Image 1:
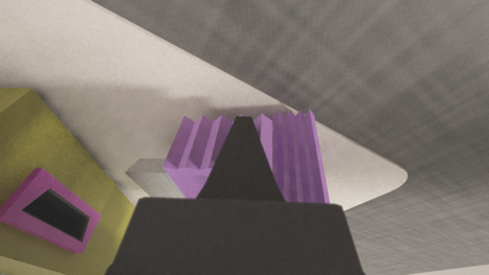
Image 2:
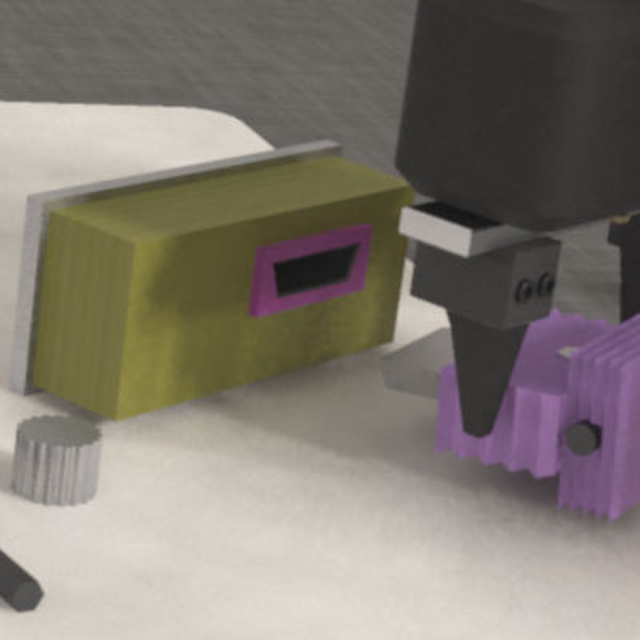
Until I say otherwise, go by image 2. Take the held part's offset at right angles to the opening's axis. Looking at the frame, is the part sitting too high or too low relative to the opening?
Too low
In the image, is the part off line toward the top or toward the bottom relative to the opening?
Toward the bottom
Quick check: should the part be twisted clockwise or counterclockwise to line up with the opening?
clockwise
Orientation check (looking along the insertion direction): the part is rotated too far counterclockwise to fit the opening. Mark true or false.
True
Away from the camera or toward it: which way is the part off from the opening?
away
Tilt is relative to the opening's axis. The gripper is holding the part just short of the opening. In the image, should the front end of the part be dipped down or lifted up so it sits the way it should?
up
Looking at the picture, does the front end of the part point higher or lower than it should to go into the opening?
lower
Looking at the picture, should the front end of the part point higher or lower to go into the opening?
higher
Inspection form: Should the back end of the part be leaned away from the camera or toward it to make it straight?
The back end should be leaned 6° toward the camera.
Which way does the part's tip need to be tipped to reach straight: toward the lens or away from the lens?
Away from the lens, by 6°.
